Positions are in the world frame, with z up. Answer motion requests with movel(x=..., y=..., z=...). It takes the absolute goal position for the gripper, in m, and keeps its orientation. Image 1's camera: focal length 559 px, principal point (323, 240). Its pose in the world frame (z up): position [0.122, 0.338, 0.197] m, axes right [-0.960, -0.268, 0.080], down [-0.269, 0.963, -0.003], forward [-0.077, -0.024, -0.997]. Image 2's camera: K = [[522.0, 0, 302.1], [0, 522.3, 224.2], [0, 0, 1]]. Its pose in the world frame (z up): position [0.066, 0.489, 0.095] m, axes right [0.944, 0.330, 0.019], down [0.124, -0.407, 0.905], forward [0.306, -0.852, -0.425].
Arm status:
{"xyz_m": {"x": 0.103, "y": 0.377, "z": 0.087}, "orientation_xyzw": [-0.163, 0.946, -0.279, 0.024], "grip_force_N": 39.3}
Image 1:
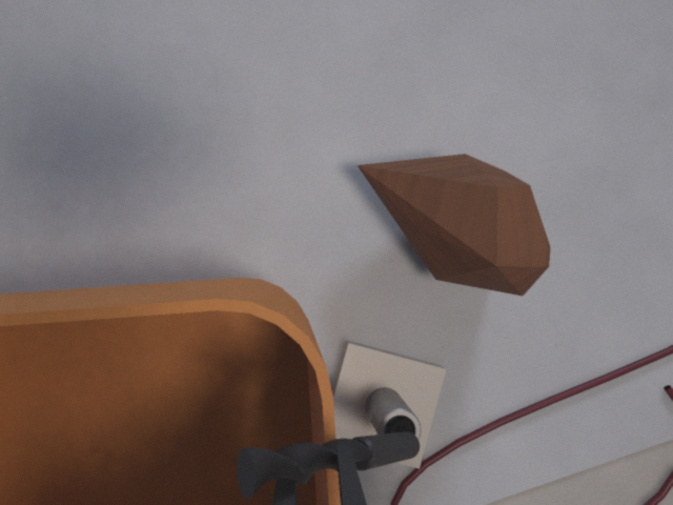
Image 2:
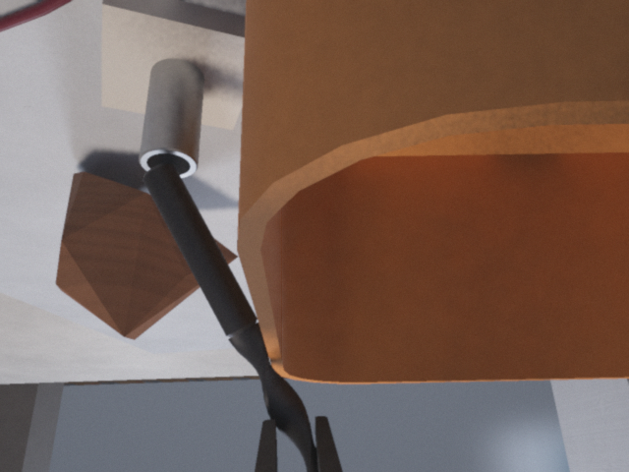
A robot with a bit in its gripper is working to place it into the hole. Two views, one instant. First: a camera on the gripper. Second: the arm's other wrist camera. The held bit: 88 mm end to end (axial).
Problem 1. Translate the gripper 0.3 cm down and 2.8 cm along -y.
movel(x=0.103, y=0.349, z=0.084)
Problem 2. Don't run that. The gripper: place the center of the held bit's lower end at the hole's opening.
movel(x=0.105, y=0.374, z=0.084)
